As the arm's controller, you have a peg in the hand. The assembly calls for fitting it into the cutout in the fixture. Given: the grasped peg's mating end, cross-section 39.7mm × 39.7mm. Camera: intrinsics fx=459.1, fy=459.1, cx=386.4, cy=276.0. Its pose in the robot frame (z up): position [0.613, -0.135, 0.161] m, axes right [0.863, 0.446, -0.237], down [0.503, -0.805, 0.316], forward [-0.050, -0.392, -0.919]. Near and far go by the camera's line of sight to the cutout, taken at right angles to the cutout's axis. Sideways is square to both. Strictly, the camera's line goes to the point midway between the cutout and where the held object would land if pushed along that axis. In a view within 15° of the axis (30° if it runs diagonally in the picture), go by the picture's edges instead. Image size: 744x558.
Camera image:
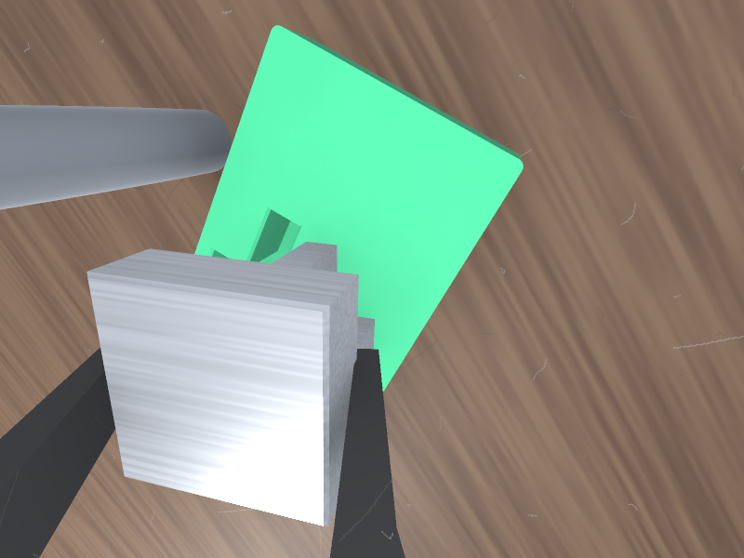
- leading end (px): (321, 296)
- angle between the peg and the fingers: 18°
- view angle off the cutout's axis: 34°
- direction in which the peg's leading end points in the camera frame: [0.24, -0.32, 0.92]
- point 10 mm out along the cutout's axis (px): (250, 274)
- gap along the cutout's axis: 0.1 mm
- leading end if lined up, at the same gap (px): (263, 265)
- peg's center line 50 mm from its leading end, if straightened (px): (250, 366)
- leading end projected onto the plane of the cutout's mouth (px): (322, 296)
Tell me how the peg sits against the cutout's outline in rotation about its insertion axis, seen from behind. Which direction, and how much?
Counterclockwise, 25 degrees
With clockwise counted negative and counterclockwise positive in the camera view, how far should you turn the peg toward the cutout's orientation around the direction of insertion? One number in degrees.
-25°
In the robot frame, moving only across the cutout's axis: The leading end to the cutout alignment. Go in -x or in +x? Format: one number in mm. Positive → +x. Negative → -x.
-23.9
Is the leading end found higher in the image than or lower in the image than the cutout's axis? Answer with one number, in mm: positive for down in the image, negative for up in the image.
21.4
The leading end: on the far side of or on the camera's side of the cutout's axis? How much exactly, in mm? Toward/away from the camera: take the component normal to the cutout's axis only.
camera's side, 10.8 mm
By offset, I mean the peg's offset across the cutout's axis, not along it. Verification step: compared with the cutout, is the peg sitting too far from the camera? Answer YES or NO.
NO
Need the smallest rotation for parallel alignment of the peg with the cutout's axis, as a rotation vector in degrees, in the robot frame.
[0, 0, 0]
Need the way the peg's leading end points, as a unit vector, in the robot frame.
[0.00, 0.00, -1.00]
